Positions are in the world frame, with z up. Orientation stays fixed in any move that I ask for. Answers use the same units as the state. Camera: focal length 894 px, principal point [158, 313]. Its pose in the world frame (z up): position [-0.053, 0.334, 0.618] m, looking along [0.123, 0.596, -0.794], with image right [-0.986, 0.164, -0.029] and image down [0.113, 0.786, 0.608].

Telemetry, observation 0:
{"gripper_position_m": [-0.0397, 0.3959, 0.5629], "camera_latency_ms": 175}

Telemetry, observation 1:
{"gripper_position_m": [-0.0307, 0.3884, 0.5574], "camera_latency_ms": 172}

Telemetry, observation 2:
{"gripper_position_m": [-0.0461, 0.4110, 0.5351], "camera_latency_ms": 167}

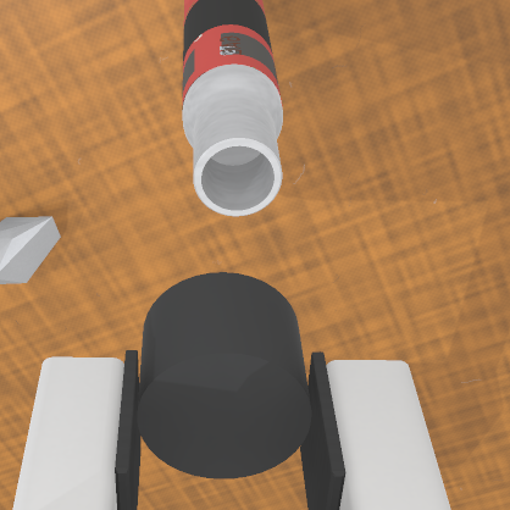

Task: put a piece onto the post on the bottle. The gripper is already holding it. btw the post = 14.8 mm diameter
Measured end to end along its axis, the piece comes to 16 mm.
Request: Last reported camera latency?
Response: 167 ms
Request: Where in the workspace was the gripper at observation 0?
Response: [-0.0397, 0.3959, 0.5629]
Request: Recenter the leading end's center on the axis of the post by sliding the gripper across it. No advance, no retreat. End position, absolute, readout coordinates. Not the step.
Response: [-0.0502, 0.4092, 0.5351]
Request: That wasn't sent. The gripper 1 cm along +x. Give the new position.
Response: [-0.0361, 0.4110, 0.5351]
